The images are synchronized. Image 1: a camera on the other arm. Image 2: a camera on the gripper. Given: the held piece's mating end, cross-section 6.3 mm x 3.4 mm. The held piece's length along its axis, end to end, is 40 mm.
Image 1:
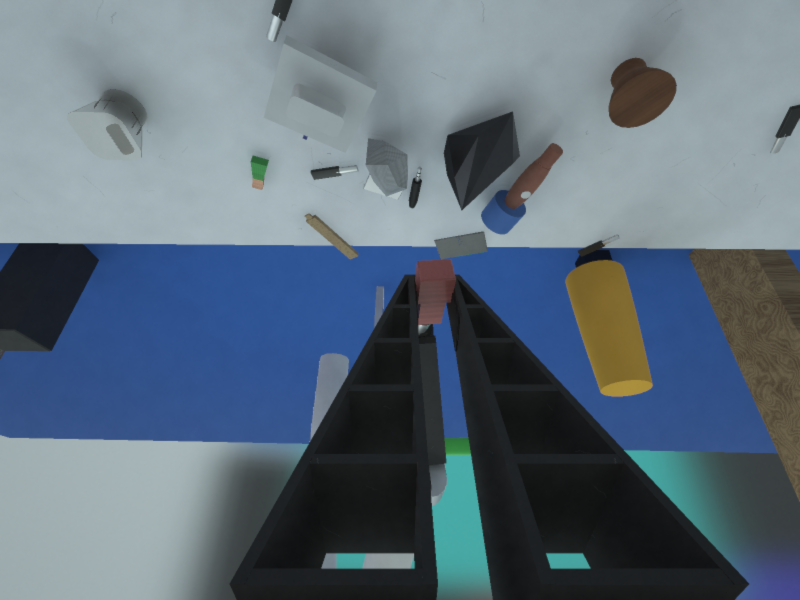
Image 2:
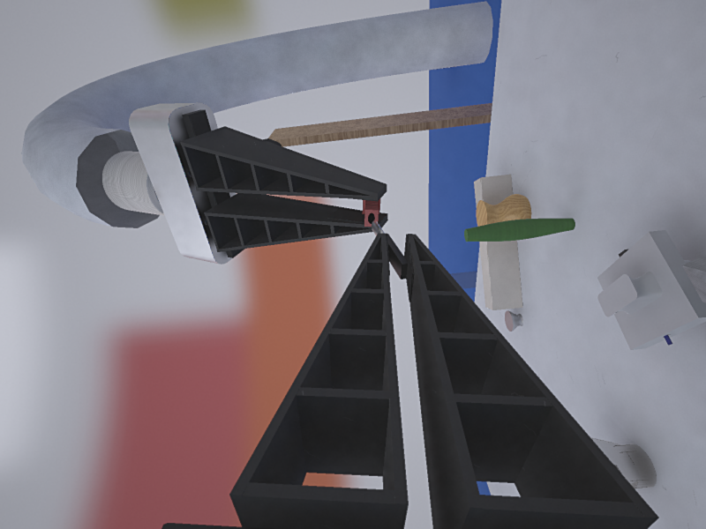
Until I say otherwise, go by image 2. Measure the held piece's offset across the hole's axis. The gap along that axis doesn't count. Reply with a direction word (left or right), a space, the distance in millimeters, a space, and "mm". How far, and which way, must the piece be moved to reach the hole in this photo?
left 1.6 mm
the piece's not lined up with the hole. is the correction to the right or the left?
to the left
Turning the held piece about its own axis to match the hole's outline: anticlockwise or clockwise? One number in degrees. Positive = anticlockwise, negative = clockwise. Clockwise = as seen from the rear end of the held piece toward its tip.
-1.0
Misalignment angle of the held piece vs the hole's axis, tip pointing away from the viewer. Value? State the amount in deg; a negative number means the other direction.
-2.3
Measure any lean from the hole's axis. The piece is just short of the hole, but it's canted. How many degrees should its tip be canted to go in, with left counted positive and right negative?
-19.3°
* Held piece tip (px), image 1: (424, 321)
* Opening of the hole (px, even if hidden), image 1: (428, 317)
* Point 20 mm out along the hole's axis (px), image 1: (424, 341)
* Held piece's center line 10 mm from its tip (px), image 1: (421, 327)
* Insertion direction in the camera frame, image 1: [0.04, -0.60, -0.80]
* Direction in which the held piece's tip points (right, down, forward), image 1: [0.10, -0.30, -0.95]
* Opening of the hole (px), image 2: (371, 218)
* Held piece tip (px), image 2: (374, 225)
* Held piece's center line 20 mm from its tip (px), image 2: (388, 246)
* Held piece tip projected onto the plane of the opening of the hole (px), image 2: (374, 220)
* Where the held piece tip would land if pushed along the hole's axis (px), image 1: (425, 314)
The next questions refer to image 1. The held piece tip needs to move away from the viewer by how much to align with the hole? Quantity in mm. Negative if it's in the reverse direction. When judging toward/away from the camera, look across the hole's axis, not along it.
-1.3
